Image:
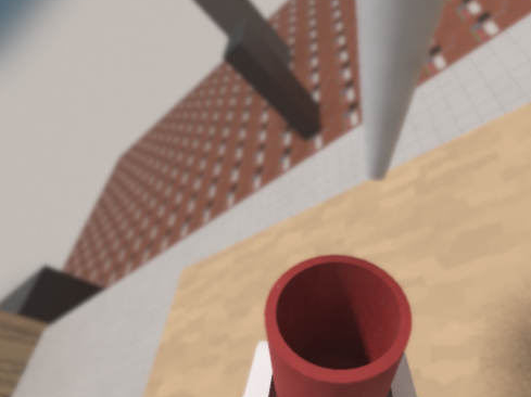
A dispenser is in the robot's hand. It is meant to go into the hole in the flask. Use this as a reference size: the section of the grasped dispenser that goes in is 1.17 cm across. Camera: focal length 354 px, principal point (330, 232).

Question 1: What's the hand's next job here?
It's lined up and straight, so guide it straight in.

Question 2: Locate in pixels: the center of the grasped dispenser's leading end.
(375, 174)

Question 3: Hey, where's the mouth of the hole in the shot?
(338, 309)

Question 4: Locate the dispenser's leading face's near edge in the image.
(375, 180)

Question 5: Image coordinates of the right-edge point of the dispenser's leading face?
(386, 175)

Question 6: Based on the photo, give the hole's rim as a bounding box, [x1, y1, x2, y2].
[275, 262, 400, 369]

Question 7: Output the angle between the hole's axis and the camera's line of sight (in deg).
33

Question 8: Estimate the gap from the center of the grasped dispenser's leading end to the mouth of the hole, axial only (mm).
24

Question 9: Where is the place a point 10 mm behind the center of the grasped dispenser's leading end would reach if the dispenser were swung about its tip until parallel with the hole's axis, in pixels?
(390, 83)

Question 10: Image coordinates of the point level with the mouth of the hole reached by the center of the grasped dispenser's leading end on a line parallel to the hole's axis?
(355, 301)

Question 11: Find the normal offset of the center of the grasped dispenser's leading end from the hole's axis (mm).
3
